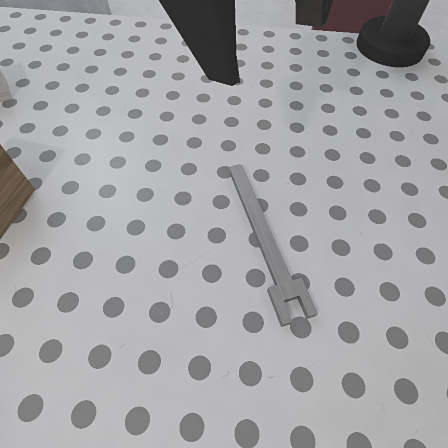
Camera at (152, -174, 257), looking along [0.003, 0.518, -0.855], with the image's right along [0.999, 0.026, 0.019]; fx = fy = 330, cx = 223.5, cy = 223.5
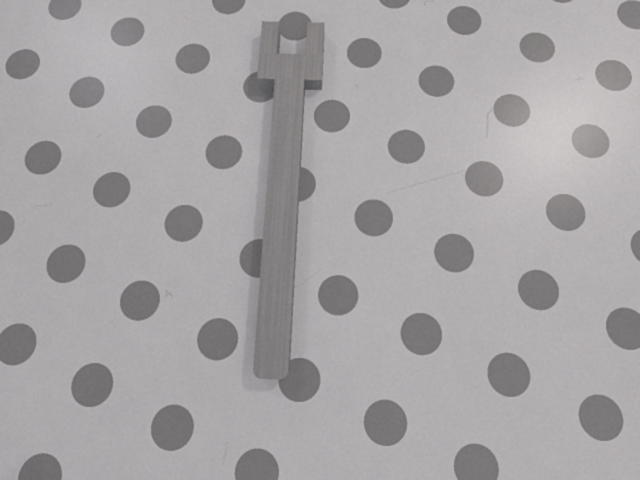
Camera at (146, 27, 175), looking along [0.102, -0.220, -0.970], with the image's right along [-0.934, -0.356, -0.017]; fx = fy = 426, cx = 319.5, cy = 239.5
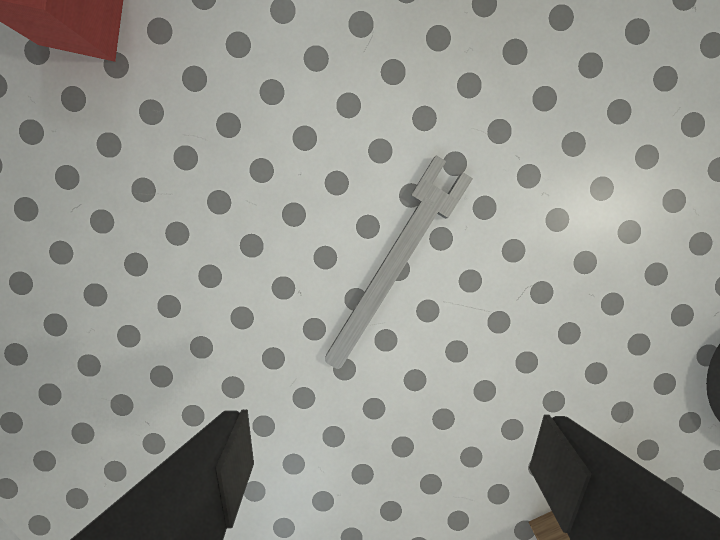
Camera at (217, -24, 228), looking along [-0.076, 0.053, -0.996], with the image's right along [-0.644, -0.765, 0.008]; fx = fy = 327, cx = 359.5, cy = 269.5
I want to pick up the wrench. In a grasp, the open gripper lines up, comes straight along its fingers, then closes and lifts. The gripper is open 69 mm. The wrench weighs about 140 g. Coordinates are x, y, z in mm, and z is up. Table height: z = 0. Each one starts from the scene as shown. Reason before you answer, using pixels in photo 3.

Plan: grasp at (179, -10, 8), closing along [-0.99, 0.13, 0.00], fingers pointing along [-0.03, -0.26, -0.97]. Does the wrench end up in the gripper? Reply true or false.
Open fingertips: (349, 253) and (403, 337)
Their height above the table: 8 mm
Way in: clear.
The fingers overlap it by 2 mm from their tips.
They meet a corner or a slope.
That's too steep for friction to hold.
Answer: false

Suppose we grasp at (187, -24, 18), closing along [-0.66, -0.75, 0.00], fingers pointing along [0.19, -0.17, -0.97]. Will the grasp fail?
Open fingertips: (333, 275) and (439, 277)
Their height above the table: 18 mm
Way in: clear.
Between the pads: nothing. They close 8 mm short of it.
Answer: Yes

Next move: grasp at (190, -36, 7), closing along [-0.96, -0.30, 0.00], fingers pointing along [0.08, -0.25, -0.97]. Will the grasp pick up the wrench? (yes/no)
Open fingertips: (353, 231) and (438, 286)
Their height above the table: 7 mm
Way in: clear.
The fingers overlap it by 3 mm from their tips.
Width at the pads: 13 mm
Once gripped, the pads press on it head-on.
Weight: about 140 g
Center of mass: (396, 259)
The pads can hold that.
Answer: yes

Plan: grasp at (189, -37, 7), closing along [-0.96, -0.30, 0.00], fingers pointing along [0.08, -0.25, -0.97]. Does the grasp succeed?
Open fingertips: (355, 230) and (440, 285)
Their height above the table: 7 mm
Way in: clear.
The fingers overlap it by 3 mm from their tips.
Width at the pads: 12 mm
Once gripped, the pads press on it head-on.
Weight: about 140 g
Center of mass: (396, 259)
The pads can hold that.
Answer: Yes

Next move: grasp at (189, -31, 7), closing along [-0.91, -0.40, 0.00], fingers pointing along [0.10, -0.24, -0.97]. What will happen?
Open fingertips: (346, 242) and (436, 286)
Their height above the table: 7 mm
Way in: clear.
The fingers overlap it by 4 mm from their tips.
Width at the pads: 13 mm
Once gripped, the pads press on it about 10° from head-on.
Weight: about 140 g
Center of mass: (396, 259)
The pads can hold that.
Answer: It's held firmly, and lifts cleanly.
